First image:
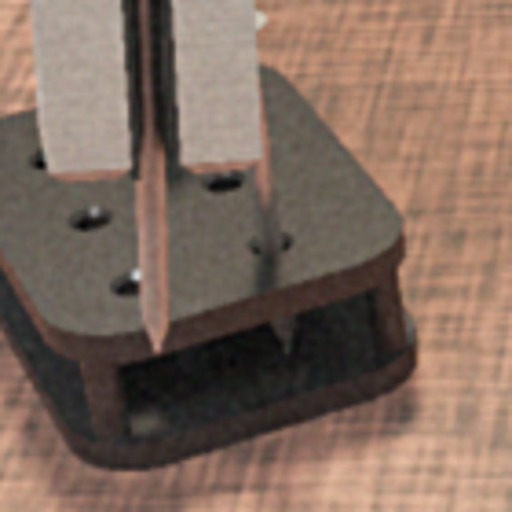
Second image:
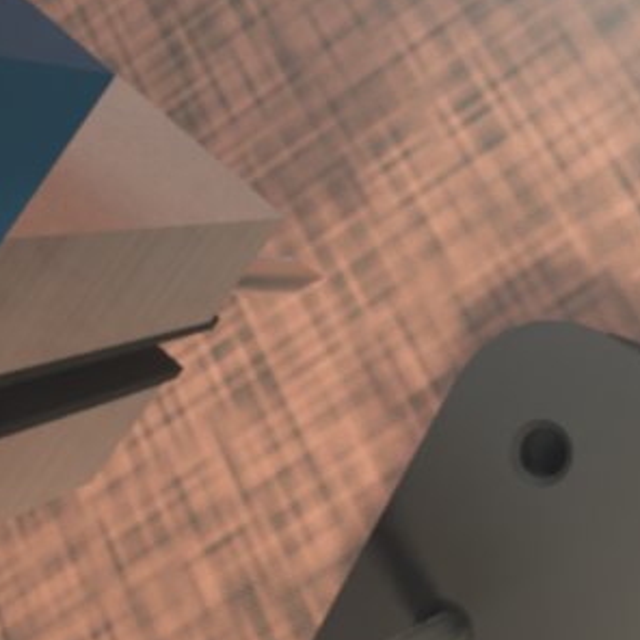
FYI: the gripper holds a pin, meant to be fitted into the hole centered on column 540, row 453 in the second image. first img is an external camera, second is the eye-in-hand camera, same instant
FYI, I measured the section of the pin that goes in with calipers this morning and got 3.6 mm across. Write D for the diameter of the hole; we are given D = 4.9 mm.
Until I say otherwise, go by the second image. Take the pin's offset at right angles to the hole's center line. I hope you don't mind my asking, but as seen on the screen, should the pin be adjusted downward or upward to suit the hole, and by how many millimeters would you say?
Downward, 15.1 mm
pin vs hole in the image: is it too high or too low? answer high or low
high
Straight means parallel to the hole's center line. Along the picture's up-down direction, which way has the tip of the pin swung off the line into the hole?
Upward
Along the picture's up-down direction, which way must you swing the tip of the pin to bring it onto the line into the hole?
Downward
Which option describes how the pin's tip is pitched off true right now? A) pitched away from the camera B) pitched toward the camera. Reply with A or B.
B
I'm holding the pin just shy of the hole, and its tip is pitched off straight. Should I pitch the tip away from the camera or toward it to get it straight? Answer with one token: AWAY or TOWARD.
AWAY
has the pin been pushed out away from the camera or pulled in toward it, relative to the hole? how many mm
pushed out away from the camera, 22.9 mm
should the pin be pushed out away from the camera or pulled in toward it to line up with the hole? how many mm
pulled in toward the camera, 22.9 mm
